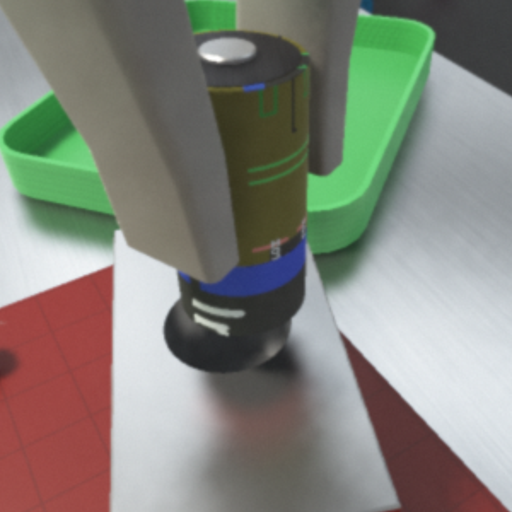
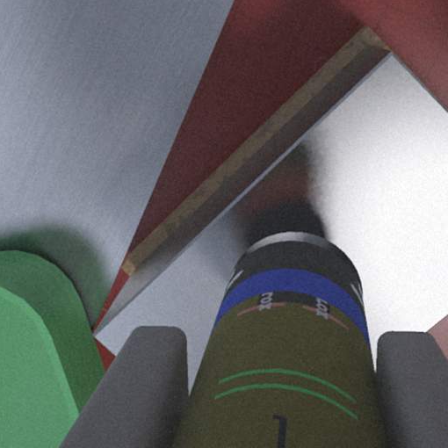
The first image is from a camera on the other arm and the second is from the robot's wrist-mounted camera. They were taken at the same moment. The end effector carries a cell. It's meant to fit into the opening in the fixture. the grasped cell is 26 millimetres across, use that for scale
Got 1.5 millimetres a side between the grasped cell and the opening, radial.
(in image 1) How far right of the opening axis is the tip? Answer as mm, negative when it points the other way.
4.2
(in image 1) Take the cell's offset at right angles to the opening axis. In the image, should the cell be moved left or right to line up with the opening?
Left
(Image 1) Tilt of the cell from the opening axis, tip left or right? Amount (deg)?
left, 2 degrees
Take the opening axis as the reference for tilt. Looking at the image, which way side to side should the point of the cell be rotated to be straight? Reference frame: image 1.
Right
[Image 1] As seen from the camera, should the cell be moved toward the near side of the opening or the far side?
far
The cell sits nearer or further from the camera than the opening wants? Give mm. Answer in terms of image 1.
Nearer, 3.2 mm.
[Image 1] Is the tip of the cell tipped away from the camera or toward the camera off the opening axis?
toward
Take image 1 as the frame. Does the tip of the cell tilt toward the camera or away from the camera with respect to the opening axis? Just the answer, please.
toward
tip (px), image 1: (243, 292)
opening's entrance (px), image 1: (227, 322)
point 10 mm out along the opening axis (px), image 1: (223, 290)
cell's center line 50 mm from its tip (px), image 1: (227, 56)
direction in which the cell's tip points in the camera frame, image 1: [-0.01, 0.77, 0.64]
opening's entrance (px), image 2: (295, 295)
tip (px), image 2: (293, 304)
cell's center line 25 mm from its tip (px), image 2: (284, 406)
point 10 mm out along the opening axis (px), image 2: (295, 323)
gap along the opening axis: 11.8 mm
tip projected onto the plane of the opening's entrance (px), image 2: (293, 272)
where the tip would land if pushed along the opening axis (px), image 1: (247, 330)
